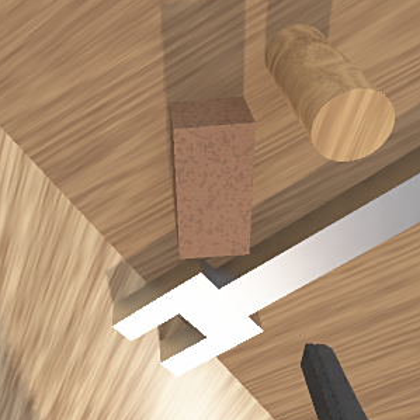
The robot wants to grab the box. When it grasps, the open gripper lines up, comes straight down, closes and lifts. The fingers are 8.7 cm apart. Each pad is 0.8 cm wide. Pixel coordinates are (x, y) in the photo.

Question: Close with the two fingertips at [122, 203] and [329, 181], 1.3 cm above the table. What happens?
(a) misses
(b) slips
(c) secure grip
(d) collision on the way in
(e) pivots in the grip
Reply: c
